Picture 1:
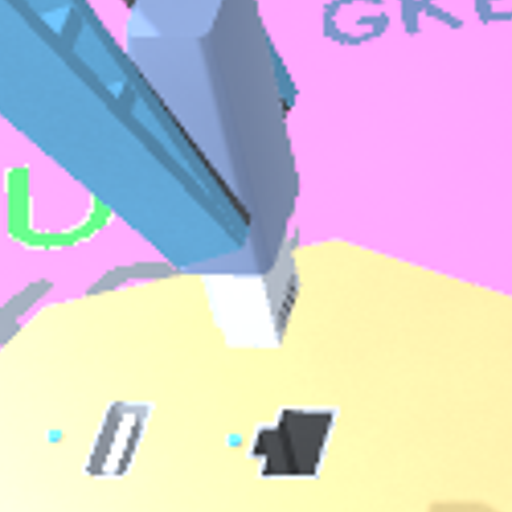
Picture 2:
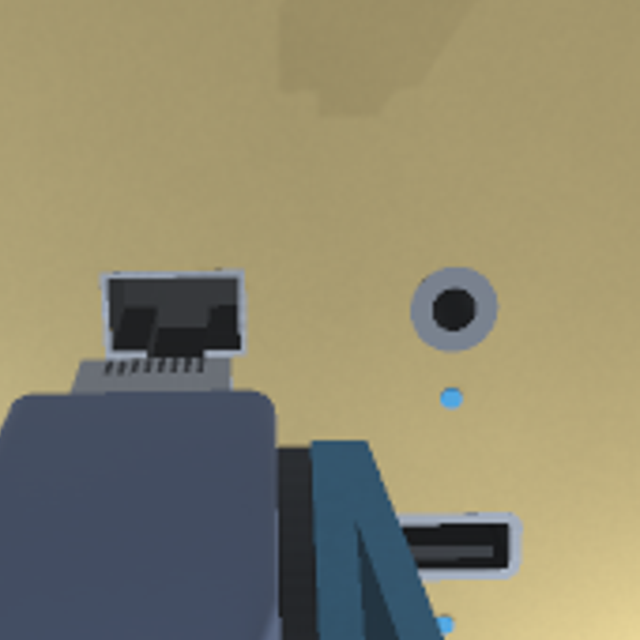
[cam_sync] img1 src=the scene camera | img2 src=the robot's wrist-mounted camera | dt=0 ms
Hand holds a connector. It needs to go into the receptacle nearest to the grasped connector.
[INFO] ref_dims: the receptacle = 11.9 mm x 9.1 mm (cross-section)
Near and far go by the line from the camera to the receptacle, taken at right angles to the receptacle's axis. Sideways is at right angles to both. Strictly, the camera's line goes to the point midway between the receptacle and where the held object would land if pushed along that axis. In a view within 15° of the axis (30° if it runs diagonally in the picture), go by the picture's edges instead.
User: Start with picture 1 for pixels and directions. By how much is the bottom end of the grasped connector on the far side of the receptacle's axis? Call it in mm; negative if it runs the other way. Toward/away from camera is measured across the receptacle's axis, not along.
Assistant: 0.0
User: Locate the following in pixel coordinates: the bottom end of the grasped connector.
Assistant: (264,316)
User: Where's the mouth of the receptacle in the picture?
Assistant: (298,442)
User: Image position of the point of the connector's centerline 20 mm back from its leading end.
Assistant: (234,198)
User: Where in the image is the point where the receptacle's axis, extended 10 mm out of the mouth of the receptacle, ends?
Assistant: (284,389)
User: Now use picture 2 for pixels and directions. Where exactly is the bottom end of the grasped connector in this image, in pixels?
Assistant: (158,397)
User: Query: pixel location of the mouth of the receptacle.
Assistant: (174,314)
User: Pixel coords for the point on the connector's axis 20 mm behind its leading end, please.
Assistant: (140,495)
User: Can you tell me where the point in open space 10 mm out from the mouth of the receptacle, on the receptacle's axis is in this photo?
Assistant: (168,347)
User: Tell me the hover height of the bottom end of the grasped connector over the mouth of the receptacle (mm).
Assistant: 22.9 mm
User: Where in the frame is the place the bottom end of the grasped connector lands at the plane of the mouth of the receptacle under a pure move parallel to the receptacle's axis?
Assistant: (174,315)
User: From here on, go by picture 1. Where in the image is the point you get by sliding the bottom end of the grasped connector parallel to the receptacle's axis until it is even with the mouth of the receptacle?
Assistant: (297,442)
